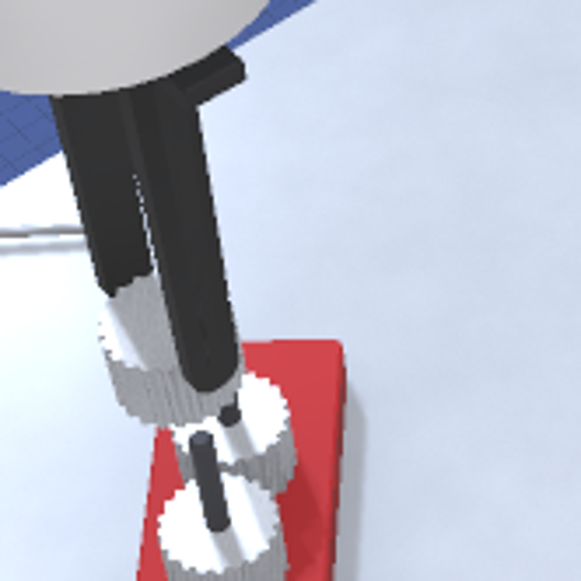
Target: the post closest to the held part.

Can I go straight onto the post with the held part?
No. Shift the held part 1.7 mm right and 4.0 mm away from the camera. Then guide it straight on.
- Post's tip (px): x=200, y=437
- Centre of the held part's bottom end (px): x=180, y=377
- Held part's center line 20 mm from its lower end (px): x=166, y=323
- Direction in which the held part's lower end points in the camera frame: [0.09, 0.69, 0.71]
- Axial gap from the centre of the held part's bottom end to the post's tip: 28.8 mm
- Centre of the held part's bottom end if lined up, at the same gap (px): x=184, y=363
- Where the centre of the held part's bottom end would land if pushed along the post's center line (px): x=196, y=451
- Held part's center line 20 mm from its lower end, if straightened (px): x=168, y=322
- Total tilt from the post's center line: 2 degrees
